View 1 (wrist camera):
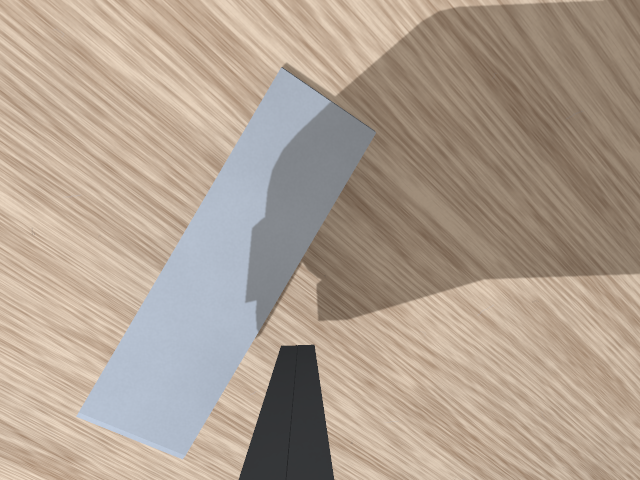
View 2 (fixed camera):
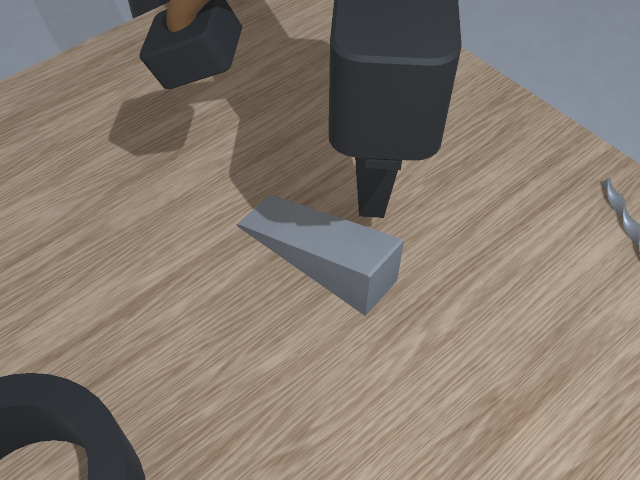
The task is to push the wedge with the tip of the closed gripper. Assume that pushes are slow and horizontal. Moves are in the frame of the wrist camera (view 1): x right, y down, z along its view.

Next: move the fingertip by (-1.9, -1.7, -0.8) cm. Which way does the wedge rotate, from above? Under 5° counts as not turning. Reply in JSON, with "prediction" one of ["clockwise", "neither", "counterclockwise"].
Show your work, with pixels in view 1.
The push goes from (299, 360) to (236, 313).
In view 1, it goes mostly left.
The center of mass is at (212, 293). Projected to the push's height, it's at (206, 307).
The push's line passes above the center of mass.
Pushing left, above the center of mass, turns it counterclockwise.
Answer: {"prediction": "counterclockwise"}

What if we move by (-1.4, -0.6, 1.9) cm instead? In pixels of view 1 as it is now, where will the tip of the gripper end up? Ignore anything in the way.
(264, 330)

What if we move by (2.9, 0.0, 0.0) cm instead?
(390, 360)

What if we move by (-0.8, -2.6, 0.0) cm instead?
(275, 278)

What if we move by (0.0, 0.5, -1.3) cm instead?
(297, 391)
